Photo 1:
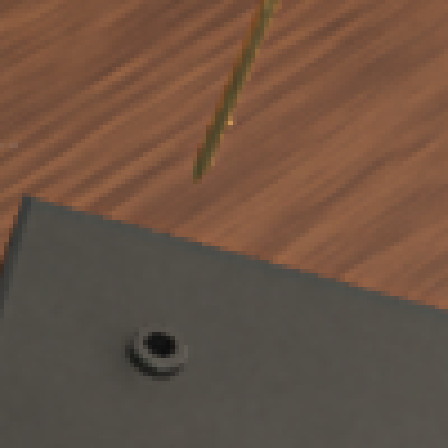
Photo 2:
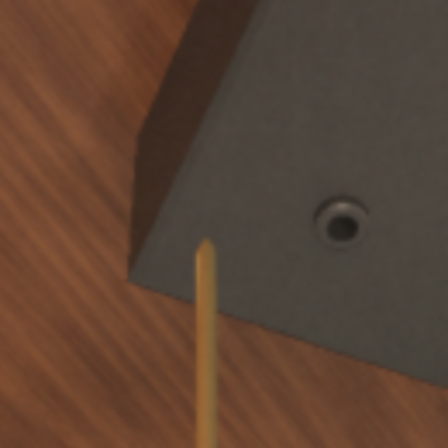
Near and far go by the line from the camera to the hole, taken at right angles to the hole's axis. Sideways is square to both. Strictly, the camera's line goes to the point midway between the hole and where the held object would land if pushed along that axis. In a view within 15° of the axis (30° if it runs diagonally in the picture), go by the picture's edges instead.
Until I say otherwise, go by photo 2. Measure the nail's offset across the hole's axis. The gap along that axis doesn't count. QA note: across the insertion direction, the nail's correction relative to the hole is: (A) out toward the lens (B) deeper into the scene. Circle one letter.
B

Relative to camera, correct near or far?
Far

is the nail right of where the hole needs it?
no

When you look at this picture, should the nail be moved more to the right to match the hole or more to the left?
right

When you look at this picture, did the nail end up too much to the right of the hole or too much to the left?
left
